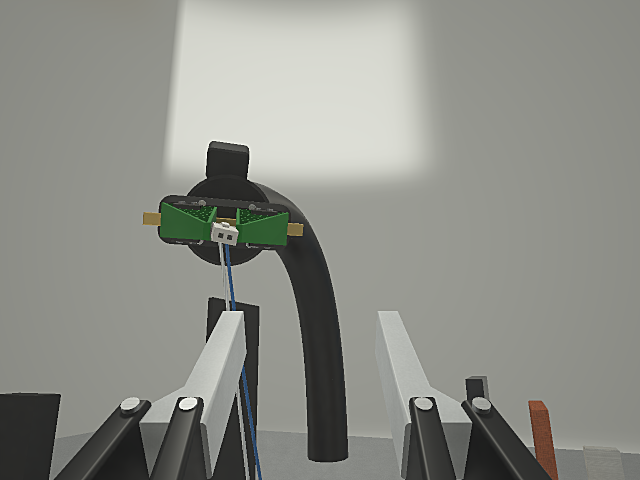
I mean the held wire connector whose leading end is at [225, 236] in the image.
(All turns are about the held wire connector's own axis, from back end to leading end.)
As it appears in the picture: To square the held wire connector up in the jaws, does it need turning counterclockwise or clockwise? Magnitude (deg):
Counterclockwise, 9°

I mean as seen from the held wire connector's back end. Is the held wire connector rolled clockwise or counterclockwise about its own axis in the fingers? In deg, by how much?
Counterclockwise, 9°

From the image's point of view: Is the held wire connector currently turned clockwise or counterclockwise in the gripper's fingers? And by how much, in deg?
Clockwise, 9°

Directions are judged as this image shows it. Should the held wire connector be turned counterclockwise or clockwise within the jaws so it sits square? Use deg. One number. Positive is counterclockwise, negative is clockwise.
9
